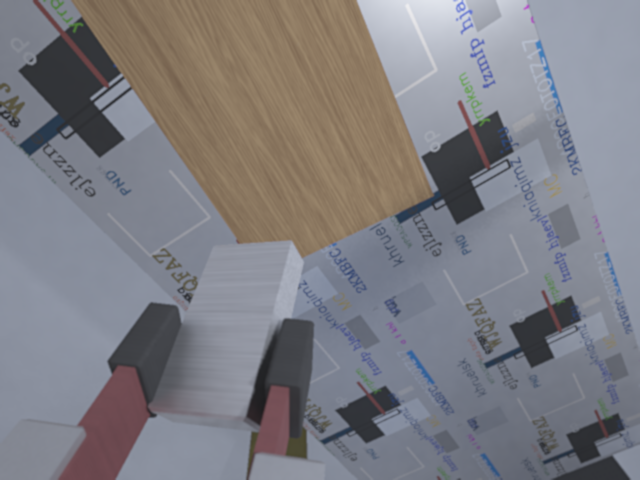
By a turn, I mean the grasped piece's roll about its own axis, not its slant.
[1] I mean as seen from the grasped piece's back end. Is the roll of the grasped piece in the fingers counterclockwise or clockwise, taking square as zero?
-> Counterclockwise
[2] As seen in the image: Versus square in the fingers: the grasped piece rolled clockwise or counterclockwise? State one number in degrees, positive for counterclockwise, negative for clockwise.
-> 18
